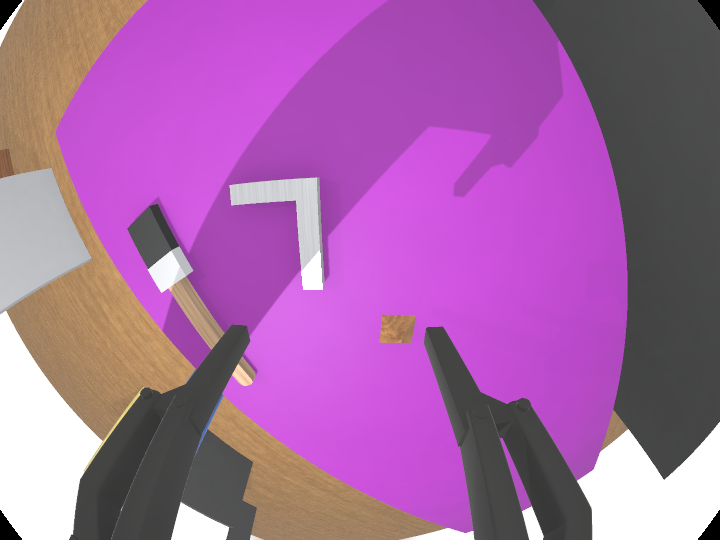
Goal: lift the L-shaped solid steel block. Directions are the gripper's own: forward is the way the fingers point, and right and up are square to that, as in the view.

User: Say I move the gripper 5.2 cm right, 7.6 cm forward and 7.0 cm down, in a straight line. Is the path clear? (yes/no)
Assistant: yes

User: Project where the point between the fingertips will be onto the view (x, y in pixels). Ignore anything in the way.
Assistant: (409, 352)
